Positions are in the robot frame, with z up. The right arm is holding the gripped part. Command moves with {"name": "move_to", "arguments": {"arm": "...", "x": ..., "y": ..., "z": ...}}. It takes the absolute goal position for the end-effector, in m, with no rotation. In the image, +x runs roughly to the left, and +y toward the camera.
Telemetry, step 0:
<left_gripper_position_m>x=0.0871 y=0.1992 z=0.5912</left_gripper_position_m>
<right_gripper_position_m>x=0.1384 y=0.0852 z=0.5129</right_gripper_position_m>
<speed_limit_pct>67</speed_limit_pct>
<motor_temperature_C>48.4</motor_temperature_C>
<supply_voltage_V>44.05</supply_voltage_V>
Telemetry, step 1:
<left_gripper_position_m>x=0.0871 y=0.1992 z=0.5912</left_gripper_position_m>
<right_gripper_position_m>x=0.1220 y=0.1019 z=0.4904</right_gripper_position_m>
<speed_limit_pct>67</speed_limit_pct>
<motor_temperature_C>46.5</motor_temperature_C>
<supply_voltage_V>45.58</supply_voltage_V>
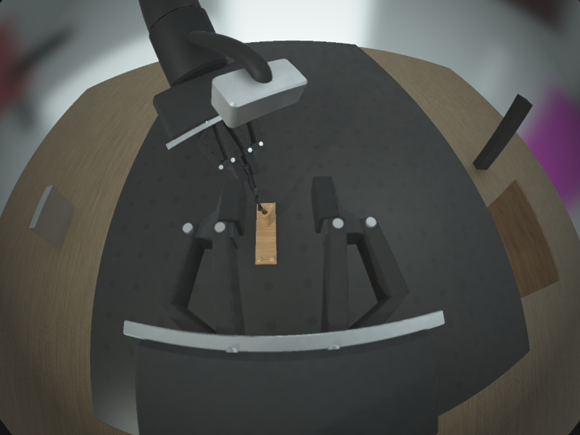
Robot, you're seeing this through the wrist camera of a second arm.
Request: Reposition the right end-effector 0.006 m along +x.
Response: {"name": "move_to", "arguments": {"arm": "right", "x": 0.1280, "y": 0.1019, "z": 0.4904}}

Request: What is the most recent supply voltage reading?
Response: 45.58 V
